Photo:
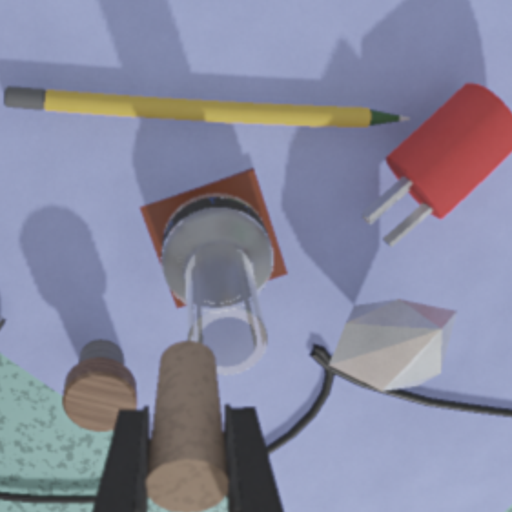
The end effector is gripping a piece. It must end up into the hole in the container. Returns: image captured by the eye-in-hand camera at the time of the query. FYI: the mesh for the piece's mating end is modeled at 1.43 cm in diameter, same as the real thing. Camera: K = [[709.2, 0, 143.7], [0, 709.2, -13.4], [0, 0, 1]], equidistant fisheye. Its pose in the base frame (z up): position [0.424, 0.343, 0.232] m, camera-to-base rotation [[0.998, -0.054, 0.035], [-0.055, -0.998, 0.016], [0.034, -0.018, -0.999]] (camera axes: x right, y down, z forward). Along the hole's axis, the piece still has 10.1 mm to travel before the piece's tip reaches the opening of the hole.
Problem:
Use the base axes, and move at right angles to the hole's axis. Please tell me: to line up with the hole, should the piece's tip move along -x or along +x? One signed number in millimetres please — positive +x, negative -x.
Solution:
+10
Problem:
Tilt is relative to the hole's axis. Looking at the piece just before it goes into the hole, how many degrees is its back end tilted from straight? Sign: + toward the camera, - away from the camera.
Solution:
-4.3°
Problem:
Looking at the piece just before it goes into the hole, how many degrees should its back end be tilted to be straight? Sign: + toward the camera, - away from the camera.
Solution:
+4.3°
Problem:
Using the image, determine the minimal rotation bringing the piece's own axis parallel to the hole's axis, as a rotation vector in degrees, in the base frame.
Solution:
[-4, 1, 0]
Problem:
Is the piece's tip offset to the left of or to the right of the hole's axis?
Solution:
left
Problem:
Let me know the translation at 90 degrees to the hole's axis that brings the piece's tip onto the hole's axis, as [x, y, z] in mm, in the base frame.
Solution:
[9.8, -0.5, 0.8]
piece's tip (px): [187, 362]
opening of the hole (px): [227, 342]
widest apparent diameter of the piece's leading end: 56 px
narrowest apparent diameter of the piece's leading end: 44 px
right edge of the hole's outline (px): [257, 339]
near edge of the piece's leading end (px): [185, 340]
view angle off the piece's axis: 35.3°
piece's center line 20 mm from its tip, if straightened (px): [188, 409]
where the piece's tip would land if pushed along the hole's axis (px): [187, 342]
